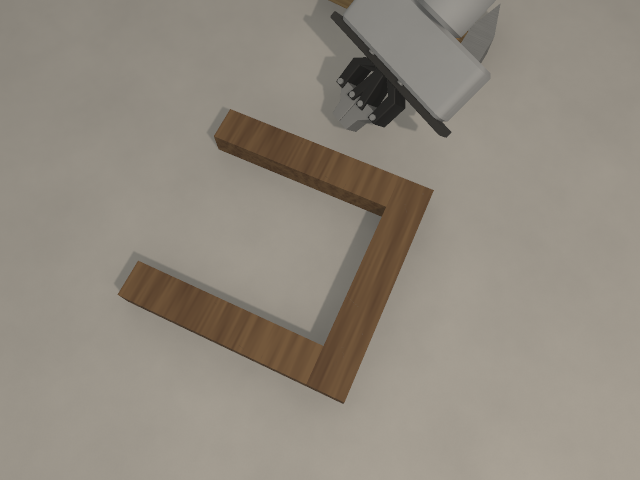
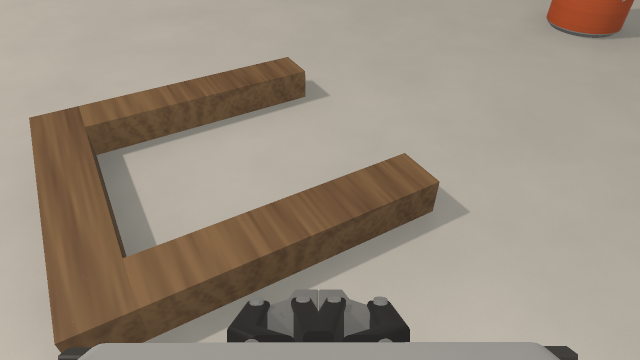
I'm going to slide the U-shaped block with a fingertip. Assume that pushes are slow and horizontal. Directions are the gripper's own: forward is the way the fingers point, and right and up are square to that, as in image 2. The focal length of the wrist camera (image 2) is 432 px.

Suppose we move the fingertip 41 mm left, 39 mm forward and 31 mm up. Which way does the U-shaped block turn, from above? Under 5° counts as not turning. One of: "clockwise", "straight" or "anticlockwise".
straight
